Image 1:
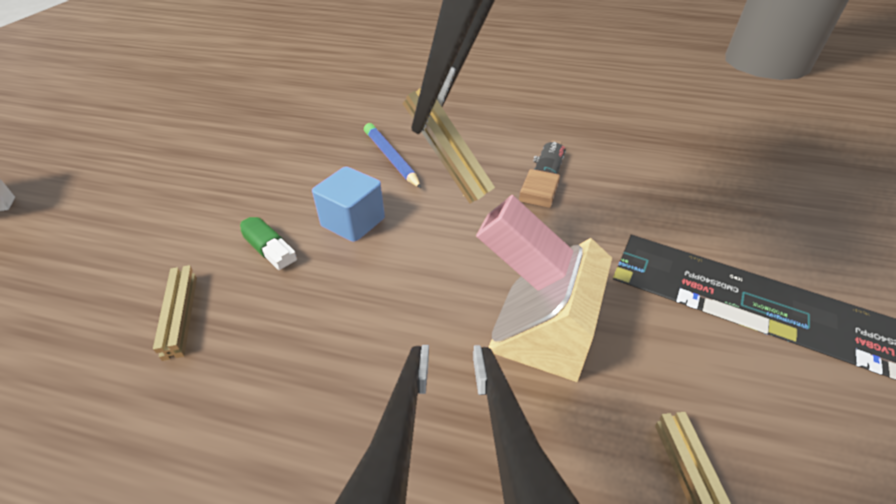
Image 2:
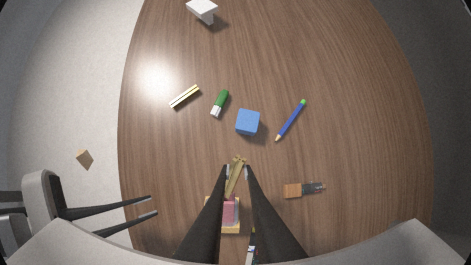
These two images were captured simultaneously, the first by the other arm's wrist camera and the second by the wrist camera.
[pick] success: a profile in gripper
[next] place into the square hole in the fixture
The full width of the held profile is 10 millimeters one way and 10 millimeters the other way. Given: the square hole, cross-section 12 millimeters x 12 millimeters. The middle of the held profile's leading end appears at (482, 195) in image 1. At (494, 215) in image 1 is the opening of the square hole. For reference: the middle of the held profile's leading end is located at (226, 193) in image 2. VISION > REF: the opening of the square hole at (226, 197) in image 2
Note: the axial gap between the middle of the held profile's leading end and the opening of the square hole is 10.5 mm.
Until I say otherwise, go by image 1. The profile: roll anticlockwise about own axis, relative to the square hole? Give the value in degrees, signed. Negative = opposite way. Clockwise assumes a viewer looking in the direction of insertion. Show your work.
Across its tip, its midline runs from (473, 201) to (490, 189)
Matched to the square hole, that would run from (476, 200) to (487, 191)
So it's rolled about 26° clockwise
Final answer: -26
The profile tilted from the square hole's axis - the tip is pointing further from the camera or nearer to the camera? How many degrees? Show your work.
If it were straight, the profile would be seen about 80° from end-on
It's seen about 86° from end-on
Its rear end leans 86 - 80 = 6° further from the camera, so its tip points nearer to the camera
Final answer: 6° nearer
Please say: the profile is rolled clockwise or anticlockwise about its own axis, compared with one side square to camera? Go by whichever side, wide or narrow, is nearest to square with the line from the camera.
anticlockwise
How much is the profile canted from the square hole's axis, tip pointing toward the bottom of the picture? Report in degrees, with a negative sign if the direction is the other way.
14
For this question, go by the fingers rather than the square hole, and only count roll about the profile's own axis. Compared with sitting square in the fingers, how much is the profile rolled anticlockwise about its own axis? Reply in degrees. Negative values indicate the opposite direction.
-27
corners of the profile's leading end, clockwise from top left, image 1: (469, 203), (485, 192), (494, 187), (478, 199)
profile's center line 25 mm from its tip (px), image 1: (450, 148)
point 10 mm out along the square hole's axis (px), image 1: (477, 200)
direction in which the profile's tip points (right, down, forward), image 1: [0.56, 0.82, 0.12]
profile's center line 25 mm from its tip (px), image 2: (232, 179)
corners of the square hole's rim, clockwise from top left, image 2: (221, 193), (232, 193), (231, 201), (221, 201)
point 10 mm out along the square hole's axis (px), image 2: (226, 191)
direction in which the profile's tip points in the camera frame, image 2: [-0.25, 0.81, 0.53]
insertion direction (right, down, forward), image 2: [-0.02, 0.90, 0.44]
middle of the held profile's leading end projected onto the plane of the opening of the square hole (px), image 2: (226, 199)
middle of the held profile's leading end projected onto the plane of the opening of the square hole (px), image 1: (499, 211)
